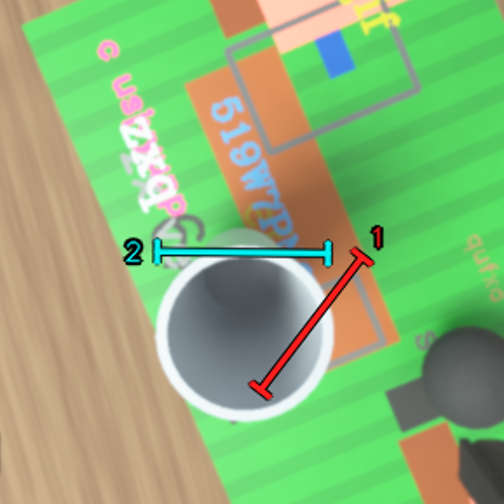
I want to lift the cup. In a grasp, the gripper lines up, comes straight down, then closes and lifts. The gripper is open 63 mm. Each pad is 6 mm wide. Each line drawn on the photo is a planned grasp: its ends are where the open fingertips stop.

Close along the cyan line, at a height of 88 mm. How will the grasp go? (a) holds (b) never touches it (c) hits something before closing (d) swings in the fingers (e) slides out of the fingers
e
